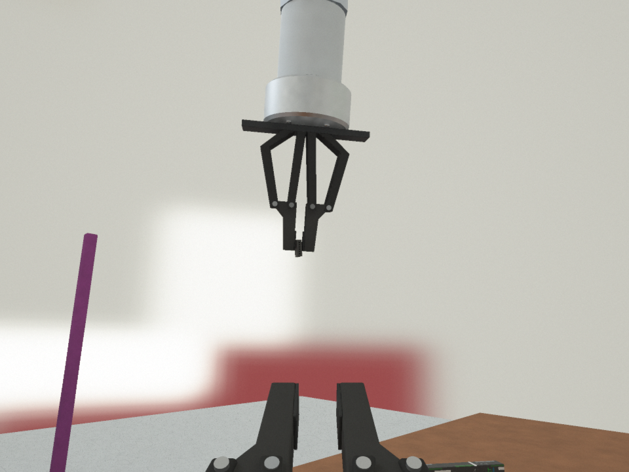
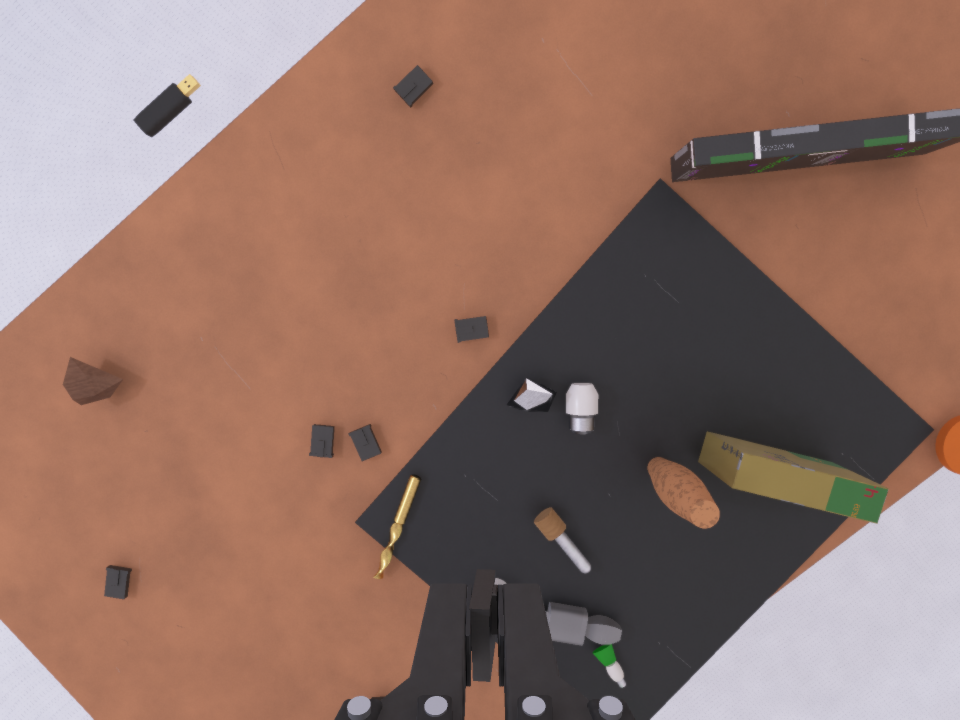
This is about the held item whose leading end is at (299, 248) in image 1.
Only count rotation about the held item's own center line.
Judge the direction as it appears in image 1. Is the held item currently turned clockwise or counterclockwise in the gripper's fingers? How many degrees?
Counterclockwise, 6°
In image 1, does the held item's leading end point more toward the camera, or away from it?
Toward
